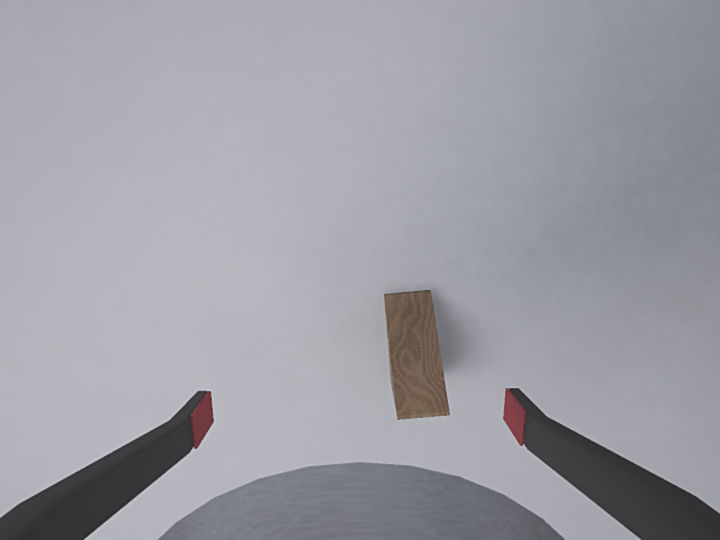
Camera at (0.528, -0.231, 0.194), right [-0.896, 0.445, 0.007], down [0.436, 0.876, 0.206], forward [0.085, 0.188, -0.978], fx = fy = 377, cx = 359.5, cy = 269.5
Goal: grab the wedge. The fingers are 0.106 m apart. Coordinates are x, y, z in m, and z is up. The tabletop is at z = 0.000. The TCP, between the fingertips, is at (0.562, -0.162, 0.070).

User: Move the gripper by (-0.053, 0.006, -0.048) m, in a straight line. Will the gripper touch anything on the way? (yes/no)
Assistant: no

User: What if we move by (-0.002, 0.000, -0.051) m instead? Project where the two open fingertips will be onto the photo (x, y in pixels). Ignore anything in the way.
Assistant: (254, 347) and (468, 345)

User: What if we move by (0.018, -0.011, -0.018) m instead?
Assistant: (177, 377) and (437, 375)

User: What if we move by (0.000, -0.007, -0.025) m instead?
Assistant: (227, 360) and (475, 358)

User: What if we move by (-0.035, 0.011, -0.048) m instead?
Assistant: (323, 340) and (541, 338)
